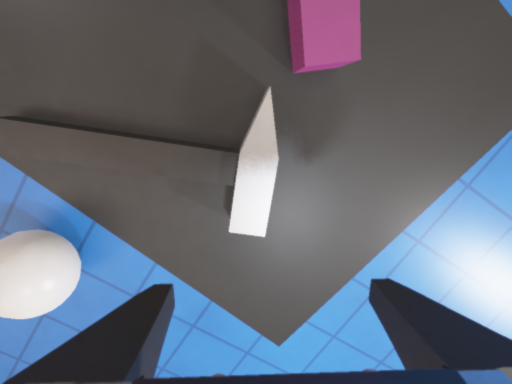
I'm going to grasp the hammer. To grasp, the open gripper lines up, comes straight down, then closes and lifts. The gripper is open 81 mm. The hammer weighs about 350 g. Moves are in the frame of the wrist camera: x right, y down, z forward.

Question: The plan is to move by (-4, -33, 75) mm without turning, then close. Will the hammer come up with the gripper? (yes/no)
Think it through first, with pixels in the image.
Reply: Open fingertips: (199, 204) and (320, 202)
Their height above the table: 14 mm
Way in: clear.
The fingers overlap it by 10 mm from their tips.
Width at the pads: 23 mm
Once gripped, the pads press on it head-on.
Weight: about 350 g
Center of mass: (242, 173), 21 mm horizontally from the middle of where it's gripped
The pads can hold that.
Answer: yes
